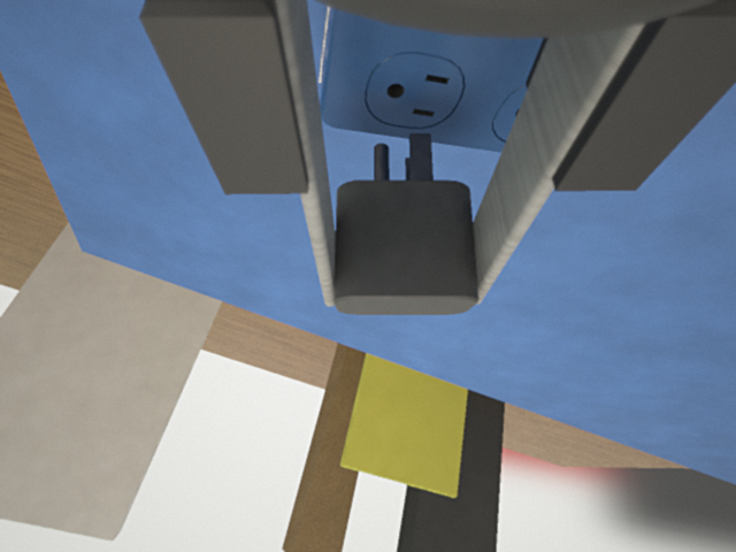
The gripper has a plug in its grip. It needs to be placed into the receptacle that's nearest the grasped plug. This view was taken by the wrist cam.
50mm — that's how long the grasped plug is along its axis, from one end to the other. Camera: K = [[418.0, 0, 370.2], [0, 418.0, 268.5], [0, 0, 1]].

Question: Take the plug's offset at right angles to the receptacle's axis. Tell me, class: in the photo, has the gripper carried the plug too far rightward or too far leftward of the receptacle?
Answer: It has carried it too far leftward.
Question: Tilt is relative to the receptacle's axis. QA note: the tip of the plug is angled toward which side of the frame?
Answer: Right
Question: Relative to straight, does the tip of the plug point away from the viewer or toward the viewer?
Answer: toward
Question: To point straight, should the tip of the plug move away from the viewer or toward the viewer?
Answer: away
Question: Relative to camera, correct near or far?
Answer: Near
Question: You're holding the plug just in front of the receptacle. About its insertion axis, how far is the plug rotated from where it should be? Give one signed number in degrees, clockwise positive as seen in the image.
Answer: -12°
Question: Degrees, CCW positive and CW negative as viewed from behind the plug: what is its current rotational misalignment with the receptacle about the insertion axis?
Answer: 12°
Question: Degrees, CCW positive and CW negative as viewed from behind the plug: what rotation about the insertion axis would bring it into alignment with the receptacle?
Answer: -12°
